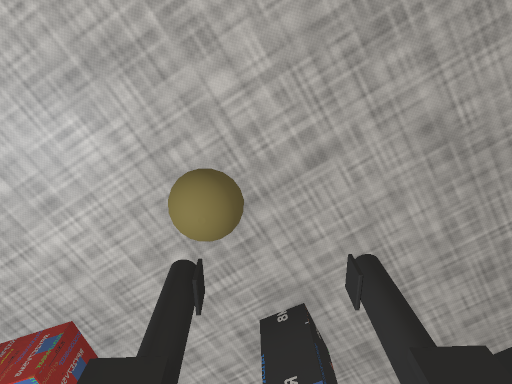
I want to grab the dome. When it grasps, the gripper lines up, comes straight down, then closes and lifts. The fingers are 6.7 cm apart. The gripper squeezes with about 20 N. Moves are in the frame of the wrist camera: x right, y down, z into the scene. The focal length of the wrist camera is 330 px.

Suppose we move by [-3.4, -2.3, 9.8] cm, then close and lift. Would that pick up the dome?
No.

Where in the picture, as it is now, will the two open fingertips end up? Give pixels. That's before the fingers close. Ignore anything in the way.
[179, 212] and [266, 209]

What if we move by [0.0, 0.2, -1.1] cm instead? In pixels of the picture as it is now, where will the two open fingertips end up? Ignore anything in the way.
[200, 286] and [353, 281]

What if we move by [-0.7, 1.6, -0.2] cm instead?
[187, 310] and [332, 305]

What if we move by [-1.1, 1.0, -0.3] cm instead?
[179, 297] and [324, 293]

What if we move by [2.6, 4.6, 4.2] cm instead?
[258, 334] and [370, 331]
